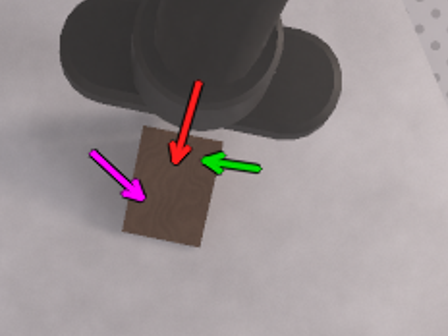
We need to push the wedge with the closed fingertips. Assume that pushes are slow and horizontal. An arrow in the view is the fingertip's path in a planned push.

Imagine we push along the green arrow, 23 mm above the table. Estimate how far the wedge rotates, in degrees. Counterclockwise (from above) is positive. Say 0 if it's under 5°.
14

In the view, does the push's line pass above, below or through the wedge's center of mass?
Above it

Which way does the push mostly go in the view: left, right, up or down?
left

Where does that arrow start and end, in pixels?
From (257, 168) to (205, 160)
